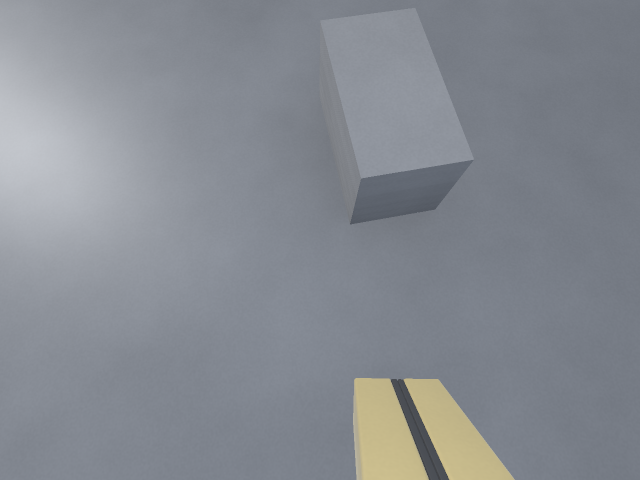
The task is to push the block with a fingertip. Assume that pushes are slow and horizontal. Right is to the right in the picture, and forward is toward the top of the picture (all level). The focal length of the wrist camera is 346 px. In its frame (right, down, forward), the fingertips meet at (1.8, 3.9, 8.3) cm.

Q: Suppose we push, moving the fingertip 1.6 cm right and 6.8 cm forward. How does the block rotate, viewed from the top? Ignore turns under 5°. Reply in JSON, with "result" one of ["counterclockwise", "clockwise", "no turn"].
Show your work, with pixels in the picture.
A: The push goes from (396, 401) to (433, 155).
In the picture, it goes mostly up.
The center of mass is at (381, 120). Projected to the push's height, it's at (384, 110).
The push's line passes right of the center of mass.
Pushing up, right of the center of mass, turns it counterclockwise.
Answer: {"result": "counterclockwise"}
